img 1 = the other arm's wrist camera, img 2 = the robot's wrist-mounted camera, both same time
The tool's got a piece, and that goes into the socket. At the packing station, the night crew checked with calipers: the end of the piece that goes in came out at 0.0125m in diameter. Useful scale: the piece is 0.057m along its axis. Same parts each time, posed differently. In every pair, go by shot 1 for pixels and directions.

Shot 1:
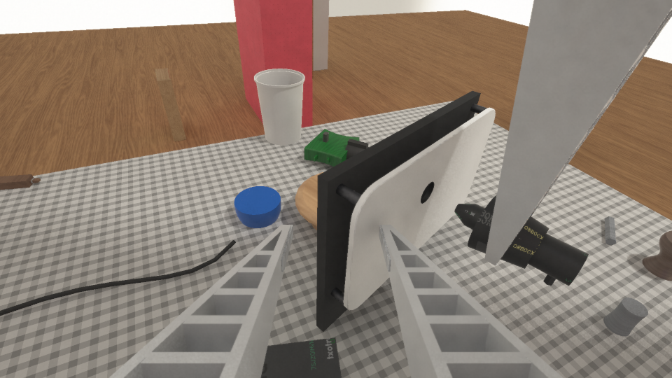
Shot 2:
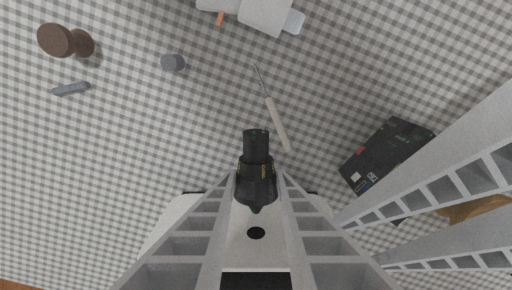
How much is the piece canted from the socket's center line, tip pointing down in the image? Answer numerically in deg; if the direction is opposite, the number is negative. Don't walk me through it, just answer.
0
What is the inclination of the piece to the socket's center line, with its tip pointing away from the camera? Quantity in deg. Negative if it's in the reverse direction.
0
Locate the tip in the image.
(456, 207)

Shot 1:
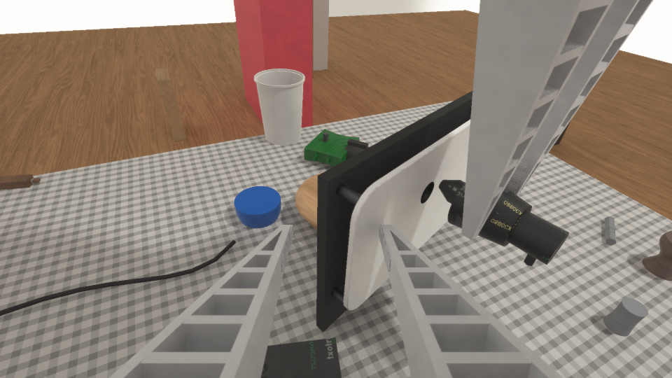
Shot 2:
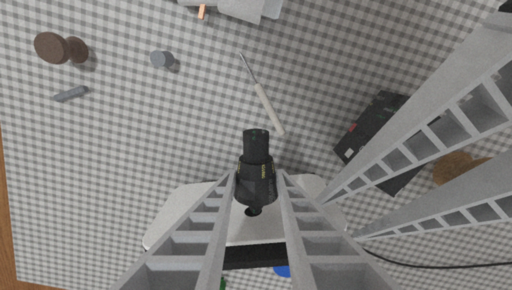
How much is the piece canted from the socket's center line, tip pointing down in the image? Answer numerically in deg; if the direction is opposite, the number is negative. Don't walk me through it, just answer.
-3
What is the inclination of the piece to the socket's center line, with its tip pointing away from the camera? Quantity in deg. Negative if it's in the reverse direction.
4
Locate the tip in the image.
(441, 184)

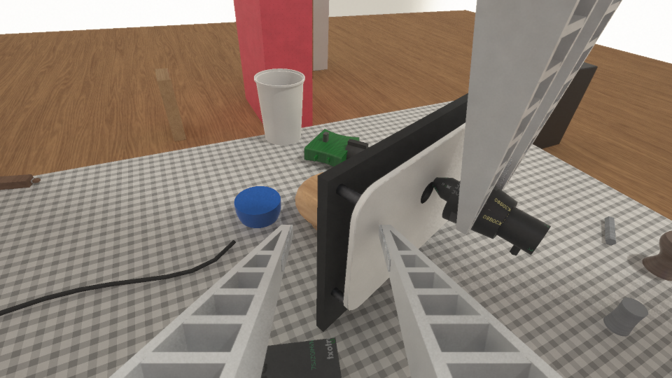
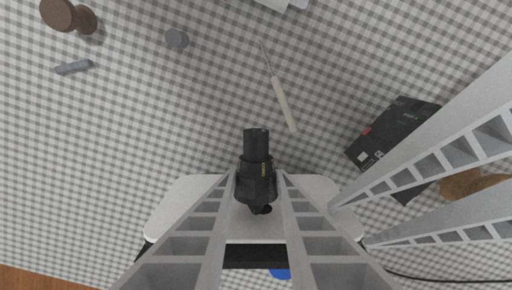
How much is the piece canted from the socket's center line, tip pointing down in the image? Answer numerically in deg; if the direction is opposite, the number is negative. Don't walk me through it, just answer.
-3
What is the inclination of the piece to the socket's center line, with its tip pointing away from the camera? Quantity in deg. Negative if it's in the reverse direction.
-2
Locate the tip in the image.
(434, 181)

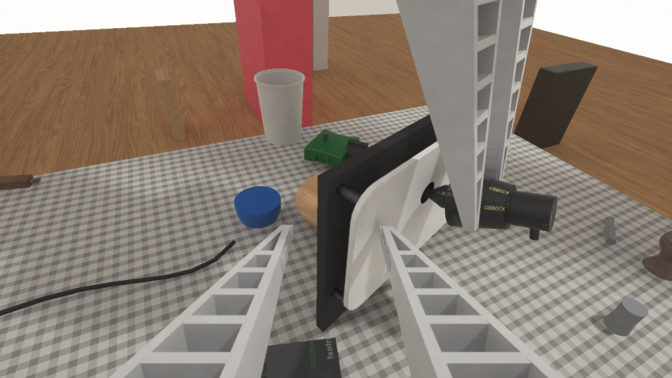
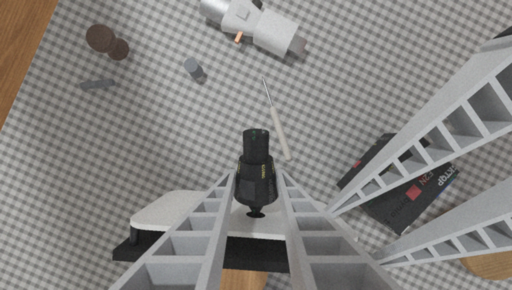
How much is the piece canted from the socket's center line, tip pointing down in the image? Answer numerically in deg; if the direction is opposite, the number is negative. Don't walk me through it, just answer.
17
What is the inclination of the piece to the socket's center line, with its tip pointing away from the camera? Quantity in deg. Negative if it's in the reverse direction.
7
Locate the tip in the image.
(430, 194)
